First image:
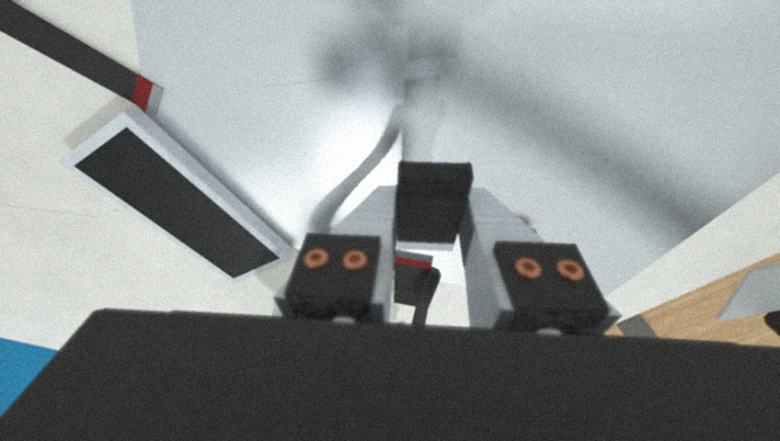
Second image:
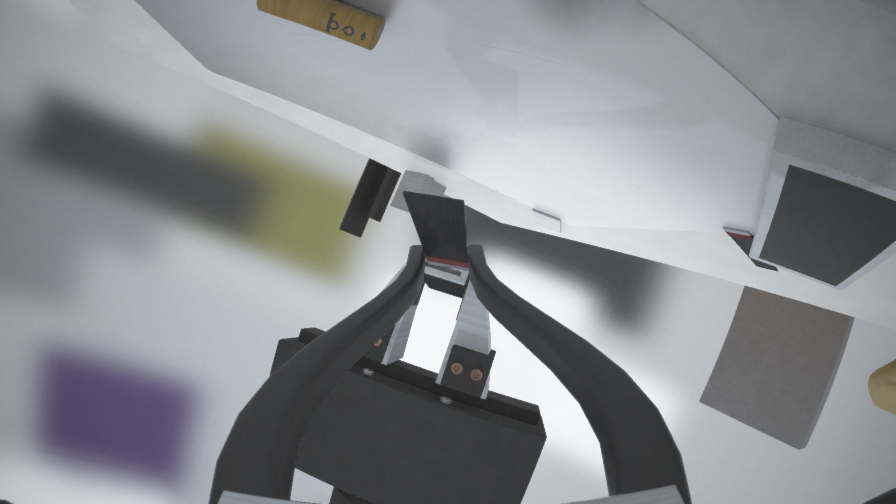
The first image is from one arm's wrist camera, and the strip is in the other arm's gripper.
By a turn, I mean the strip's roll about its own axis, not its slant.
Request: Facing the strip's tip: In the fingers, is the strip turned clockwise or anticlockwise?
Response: Anticlockwise
